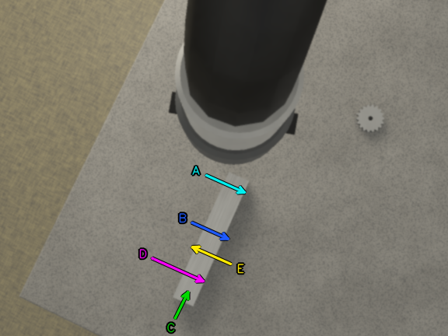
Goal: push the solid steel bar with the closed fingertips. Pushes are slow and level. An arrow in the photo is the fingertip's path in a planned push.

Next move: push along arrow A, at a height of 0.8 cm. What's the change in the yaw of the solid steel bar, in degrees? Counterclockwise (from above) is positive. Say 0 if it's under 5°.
-20
